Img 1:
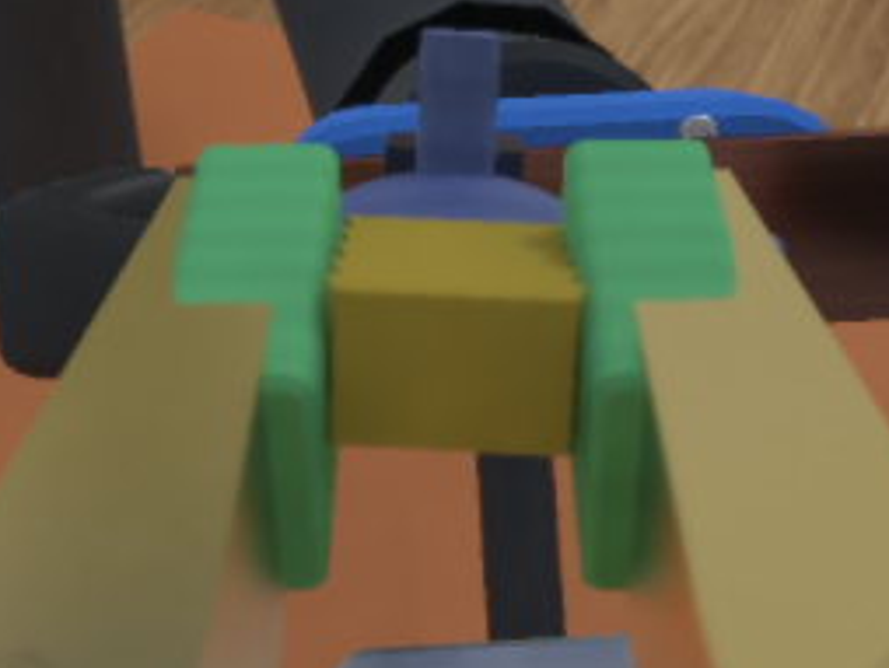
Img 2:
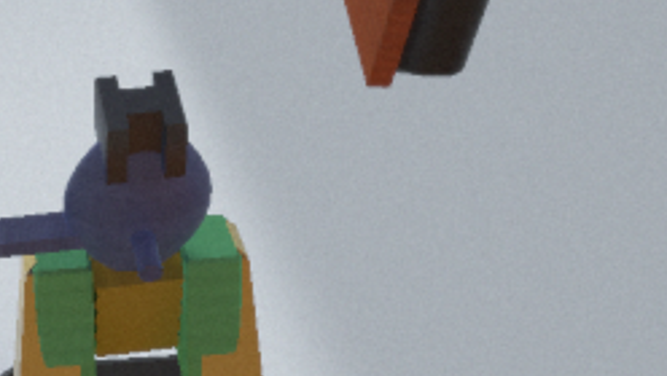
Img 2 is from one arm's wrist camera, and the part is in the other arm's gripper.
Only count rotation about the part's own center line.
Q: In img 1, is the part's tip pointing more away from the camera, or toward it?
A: away
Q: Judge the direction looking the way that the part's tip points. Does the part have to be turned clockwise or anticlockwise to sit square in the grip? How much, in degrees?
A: 3 deg anticlockwise
